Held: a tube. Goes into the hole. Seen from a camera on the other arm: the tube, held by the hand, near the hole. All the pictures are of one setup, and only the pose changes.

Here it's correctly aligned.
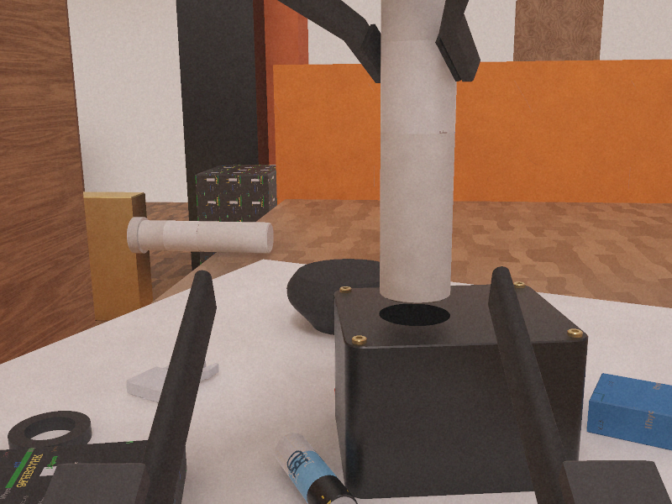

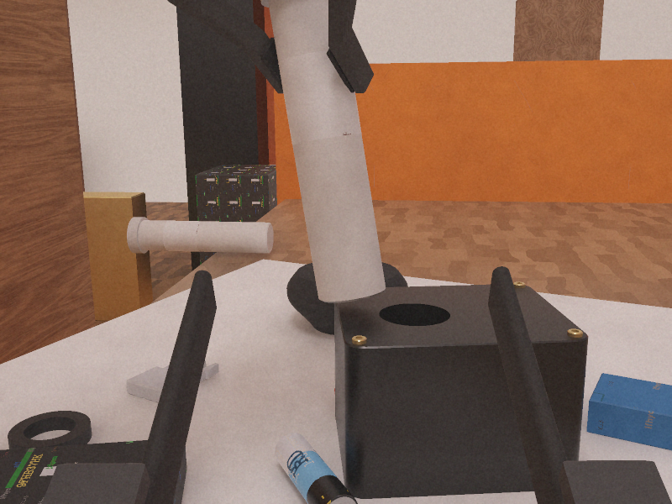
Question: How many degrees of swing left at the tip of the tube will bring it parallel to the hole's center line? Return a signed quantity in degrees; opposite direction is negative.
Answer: 9
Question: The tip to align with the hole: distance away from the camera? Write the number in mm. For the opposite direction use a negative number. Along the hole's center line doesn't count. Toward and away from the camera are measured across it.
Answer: -6.9
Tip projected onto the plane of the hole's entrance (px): [352, 308]
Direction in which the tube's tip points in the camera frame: [0.16, 0.98, 0.13]

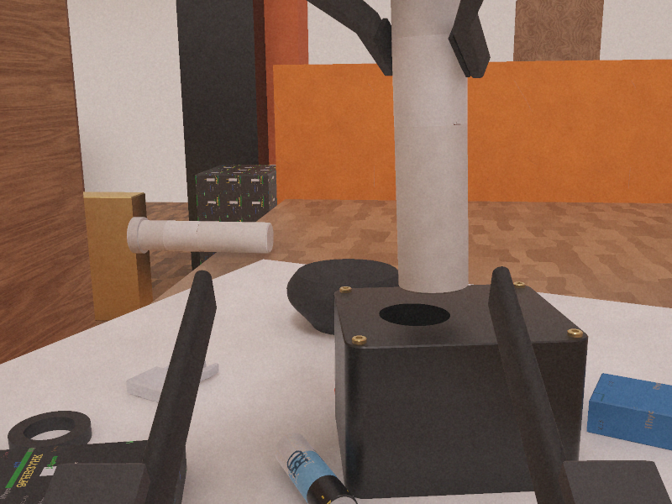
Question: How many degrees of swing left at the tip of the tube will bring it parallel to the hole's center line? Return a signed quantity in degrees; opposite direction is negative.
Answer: 2
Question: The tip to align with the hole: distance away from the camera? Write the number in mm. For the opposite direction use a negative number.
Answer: -5.7
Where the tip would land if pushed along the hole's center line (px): [432, 310]
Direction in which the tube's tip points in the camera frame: [0.05, 0.98, 0.21]
